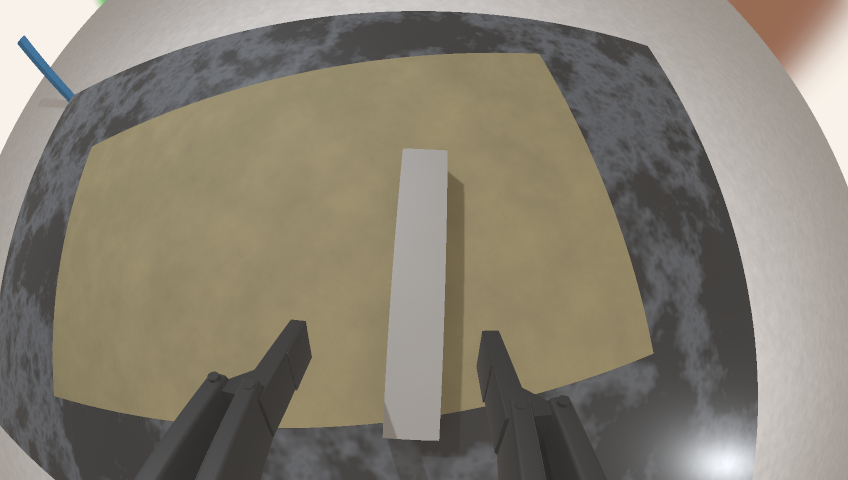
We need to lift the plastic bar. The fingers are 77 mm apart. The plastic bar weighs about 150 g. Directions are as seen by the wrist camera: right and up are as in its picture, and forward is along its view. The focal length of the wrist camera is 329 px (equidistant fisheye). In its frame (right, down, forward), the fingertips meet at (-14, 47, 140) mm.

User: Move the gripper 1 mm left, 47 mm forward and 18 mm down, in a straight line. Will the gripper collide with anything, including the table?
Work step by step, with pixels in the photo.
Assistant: Path of the gripper's tip: (392, 346) to (398, 349)
Height above the table: 75 mm to 24 mm
Nothing is in the way.
Answer: No

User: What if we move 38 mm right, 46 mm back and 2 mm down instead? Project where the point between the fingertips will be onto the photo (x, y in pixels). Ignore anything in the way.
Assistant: (499, 397)

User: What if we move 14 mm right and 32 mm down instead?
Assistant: (423, 410)
